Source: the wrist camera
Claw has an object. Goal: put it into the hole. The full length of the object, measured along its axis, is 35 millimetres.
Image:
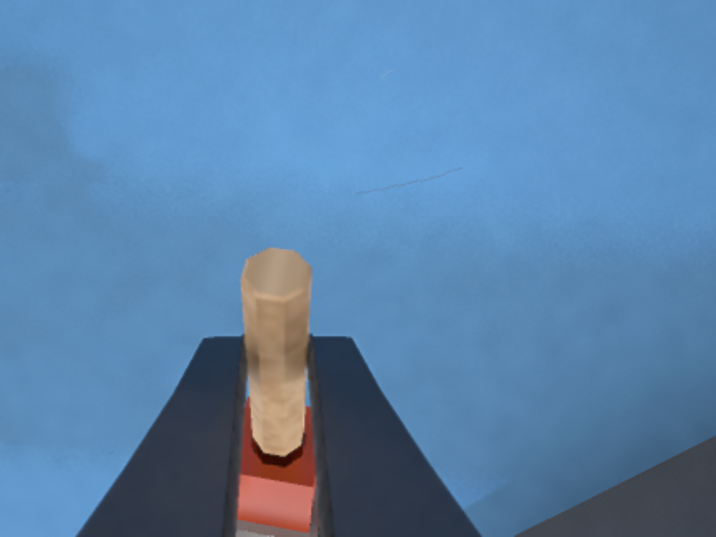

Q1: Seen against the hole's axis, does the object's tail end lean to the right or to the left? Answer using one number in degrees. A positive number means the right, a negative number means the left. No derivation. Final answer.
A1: 0
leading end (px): [278, 432]
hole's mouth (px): [278, 439]
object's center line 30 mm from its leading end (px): [277, 300]
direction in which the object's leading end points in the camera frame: [0.00, 0.72, 0.70]
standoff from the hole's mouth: 2.2 mm
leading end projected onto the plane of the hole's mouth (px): [278, 439]
